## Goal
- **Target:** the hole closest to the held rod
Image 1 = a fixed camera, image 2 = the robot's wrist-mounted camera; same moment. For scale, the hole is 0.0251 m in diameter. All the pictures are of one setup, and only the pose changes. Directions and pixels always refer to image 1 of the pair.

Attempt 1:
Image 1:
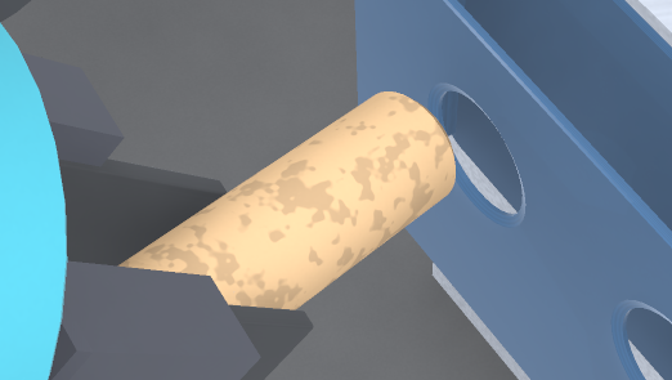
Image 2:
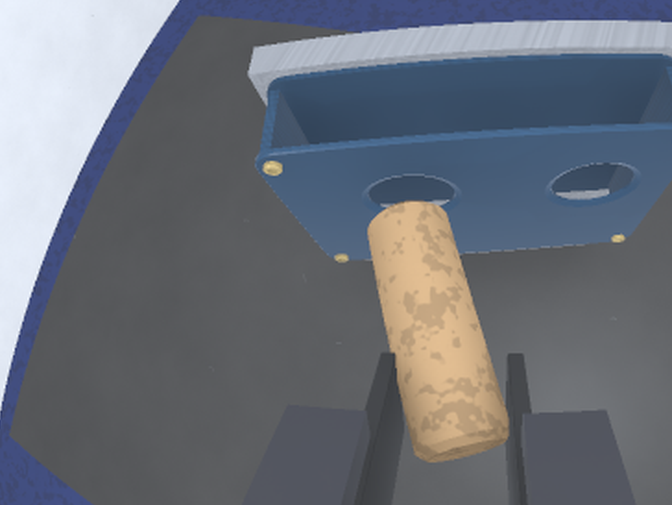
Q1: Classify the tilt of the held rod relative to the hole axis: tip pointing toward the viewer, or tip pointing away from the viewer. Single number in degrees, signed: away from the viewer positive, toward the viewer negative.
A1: 15

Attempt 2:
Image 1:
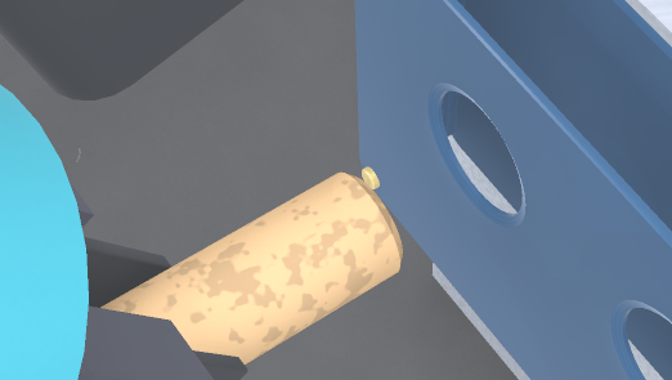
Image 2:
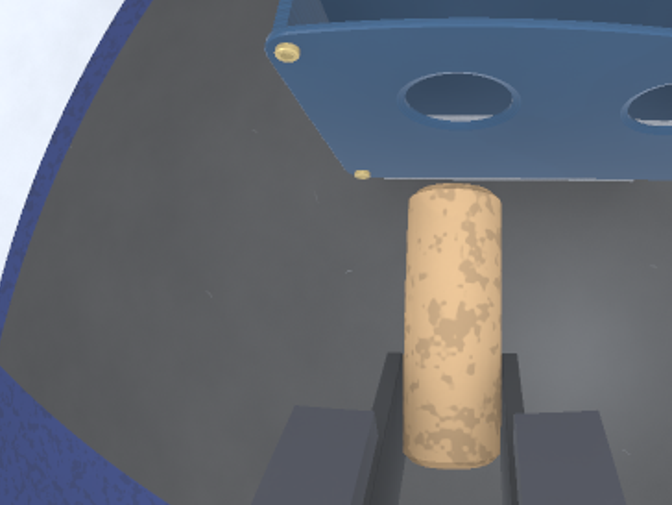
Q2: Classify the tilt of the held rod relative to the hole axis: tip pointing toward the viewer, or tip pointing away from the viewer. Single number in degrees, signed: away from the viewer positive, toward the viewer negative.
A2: 0

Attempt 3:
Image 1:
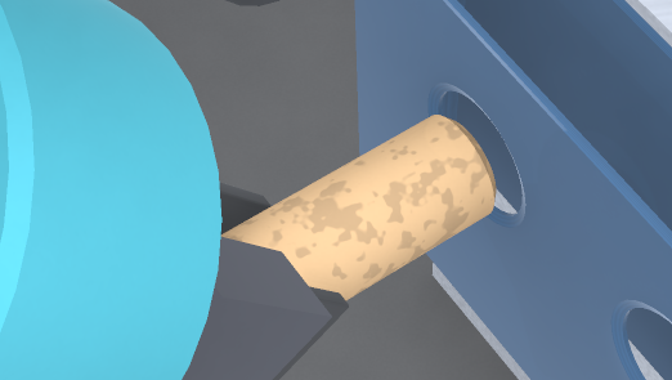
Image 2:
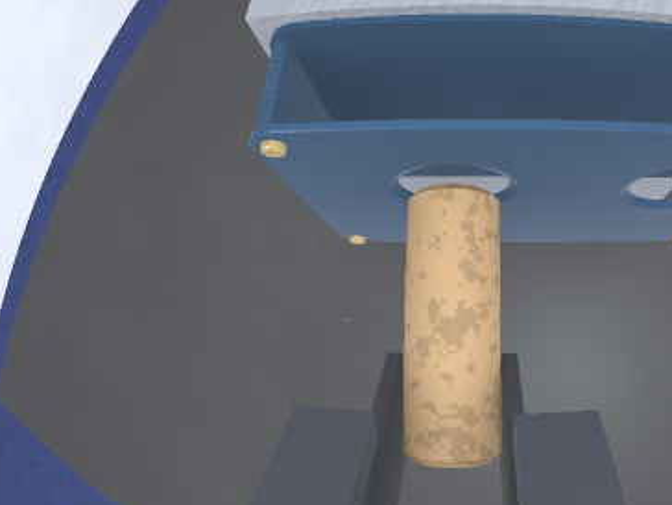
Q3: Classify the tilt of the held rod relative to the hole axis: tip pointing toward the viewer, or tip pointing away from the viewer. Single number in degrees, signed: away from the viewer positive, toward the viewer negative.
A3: 0

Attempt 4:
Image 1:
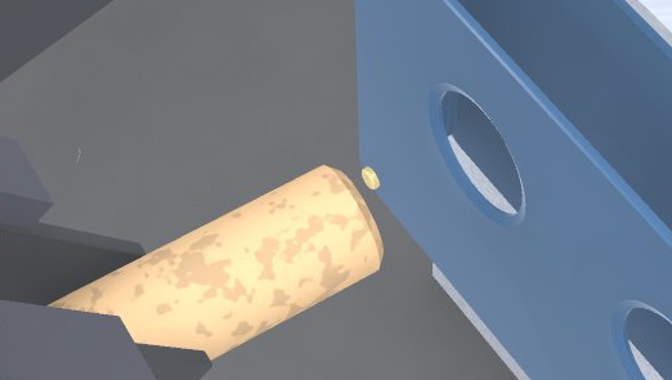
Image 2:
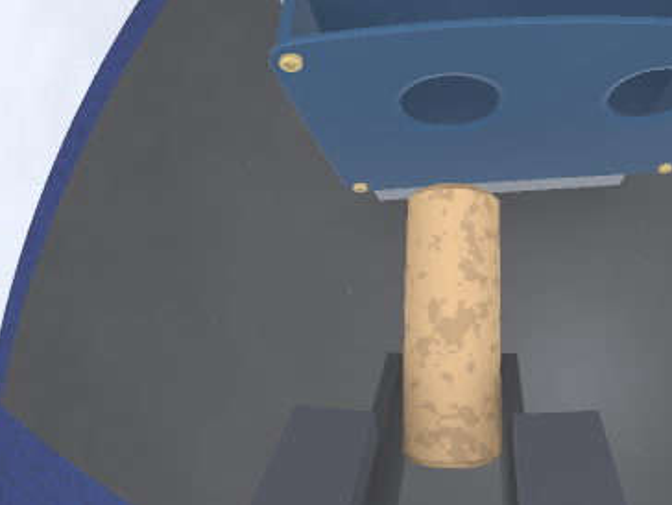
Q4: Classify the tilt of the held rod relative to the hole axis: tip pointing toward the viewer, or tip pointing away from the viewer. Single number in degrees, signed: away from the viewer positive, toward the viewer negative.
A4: -4
